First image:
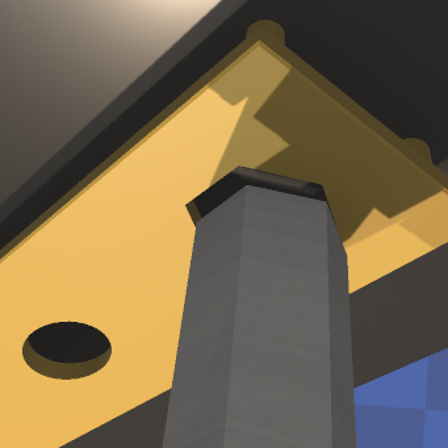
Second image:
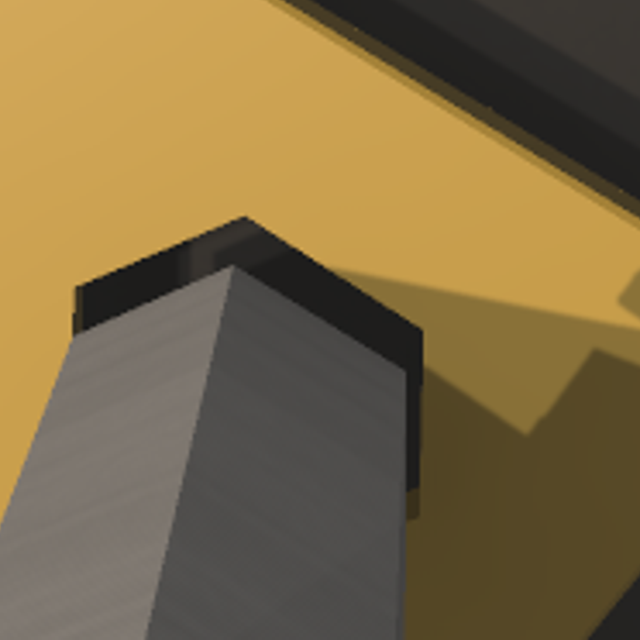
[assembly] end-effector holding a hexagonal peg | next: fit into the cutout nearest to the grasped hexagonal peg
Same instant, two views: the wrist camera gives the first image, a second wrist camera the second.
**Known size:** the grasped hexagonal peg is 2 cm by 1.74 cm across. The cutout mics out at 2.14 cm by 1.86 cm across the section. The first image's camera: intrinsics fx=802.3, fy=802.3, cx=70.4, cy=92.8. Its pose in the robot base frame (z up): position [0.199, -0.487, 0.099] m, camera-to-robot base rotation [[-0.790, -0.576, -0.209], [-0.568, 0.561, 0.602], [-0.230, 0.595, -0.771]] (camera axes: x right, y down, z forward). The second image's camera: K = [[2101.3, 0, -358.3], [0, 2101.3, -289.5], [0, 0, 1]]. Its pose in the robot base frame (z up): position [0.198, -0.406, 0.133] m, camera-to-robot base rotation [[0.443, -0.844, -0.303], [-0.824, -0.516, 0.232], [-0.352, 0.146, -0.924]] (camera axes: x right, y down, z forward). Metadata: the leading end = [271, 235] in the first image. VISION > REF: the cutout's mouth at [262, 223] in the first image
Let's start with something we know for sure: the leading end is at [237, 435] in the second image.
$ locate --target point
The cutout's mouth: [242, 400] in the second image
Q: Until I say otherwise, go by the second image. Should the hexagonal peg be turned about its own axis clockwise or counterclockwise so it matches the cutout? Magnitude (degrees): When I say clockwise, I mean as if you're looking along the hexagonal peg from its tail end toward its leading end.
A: 2° clockwise

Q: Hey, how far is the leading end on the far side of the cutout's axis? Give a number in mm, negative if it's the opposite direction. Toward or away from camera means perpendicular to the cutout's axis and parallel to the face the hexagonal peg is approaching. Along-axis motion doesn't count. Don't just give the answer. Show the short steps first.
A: The second image: leading end at [237, 435], cutout at [242, 400]
The first image: leading end at [271, 235], cutout at [262, 223]
Let g be the gap along the axis, d the offset away from the second image's camera, and s the offset to the right in the second image
s ≈ 0.1 mm
In the second image it looks 1.9 mm out along the axis: 0.44 g + 0.9 d = 1.9
In the first image it looks 1.5 mm out along the axis: 0.71 g + 0.24 d - 0.66 s = 1.5
Solving: g = 1.8 mm, d = 1.2 mm
Answer: 1.2
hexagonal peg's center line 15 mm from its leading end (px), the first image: [266, 327]
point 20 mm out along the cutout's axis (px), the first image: [254, 346]
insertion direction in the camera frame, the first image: [0.23, -0.59, 0.77]
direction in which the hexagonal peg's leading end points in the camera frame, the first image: [0.23, -0.59, 0.77]
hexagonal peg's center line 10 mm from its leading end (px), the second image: [219, 528]
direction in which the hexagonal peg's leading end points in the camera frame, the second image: [0.35, -0.15, 0.92]
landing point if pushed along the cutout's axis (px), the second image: [239, 421]
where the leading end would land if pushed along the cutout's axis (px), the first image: [271, 226]

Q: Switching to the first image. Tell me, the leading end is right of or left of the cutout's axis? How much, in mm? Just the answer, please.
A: 1.2 mm right

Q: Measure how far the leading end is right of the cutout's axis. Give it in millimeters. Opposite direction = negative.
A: 1.2
